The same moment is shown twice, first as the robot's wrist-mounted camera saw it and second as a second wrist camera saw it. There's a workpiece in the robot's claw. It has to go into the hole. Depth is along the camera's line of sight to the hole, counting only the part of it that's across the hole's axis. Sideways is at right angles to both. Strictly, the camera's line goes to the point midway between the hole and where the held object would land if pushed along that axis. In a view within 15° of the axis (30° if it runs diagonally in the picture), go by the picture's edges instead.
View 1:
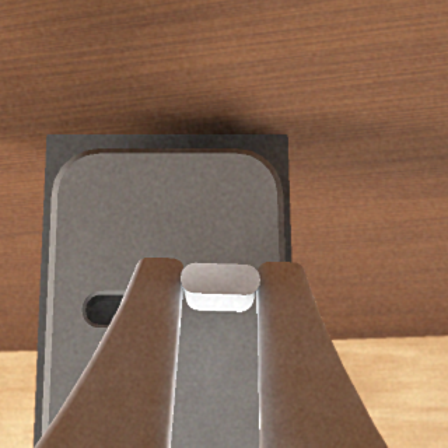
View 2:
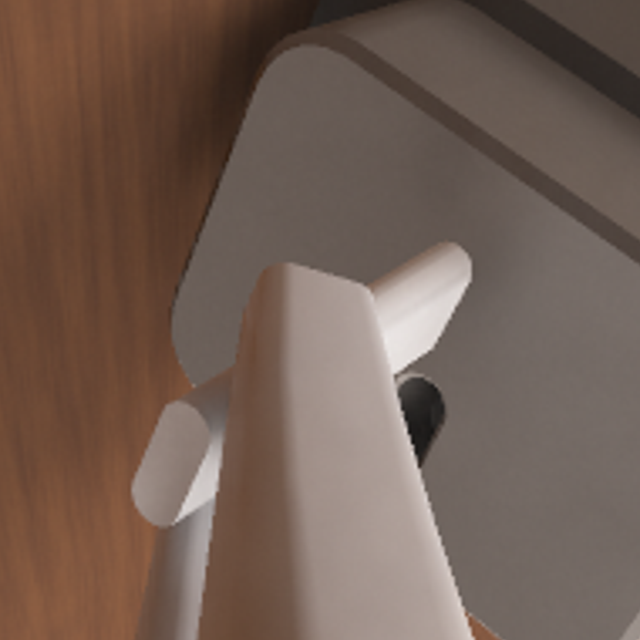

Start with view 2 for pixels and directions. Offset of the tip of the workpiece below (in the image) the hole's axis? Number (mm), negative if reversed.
-7.8
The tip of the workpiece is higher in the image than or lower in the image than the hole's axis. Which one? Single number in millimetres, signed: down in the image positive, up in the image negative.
-7.8
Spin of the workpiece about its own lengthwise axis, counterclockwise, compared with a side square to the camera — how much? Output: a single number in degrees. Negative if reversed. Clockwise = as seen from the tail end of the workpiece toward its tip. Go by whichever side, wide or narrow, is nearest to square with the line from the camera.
+24
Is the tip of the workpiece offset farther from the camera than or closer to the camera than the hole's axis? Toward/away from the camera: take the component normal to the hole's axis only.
Closer
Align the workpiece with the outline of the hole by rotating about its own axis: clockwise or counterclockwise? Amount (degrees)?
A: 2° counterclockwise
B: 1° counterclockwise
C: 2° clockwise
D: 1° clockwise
A
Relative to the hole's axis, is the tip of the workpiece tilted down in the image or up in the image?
Up
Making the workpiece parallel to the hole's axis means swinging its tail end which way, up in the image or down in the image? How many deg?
Up, 2°
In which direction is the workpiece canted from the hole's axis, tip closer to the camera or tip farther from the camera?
Closer
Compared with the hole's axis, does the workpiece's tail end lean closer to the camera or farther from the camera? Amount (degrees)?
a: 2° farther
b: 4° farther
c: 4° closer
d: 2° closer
a
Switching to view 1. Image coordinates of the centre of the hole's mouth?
(120, 309)
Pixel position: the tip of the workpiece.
(219, 297)
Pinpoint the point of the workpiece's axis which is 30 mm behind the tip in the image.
(220, 279)
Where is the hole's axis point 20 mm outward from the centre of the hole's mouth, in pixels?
(115, 295)
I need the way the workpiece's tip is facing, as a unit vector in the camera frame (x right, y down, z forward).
[0.00, 0.35, 0.94]
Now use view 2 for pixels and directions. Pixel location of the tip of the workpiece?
(432, 298)
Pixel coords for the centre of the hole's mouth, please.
(402, 433)
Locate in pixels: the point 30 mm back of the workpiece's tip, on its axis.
(179, 459)
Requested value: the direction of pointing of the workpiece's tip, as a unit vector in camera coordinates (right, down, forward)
[0.57, -0.40, 0.71]
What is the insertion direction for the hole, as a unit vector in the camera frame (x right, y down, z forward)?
[0.58, -0.36, 0.73]
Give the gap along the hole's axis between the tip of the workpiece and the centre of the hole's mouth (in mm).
4.7 mm
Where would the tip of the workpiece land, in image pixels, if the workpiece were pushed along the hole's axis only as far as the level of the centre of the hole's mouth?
(464, 280)
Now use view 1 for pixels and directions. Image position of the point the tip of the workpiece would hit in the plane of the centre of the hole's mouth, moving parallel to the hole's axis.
(218, 300)
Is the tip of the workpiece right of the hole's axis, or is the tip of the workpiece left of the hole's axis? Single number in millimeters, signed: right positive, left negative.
+15.0
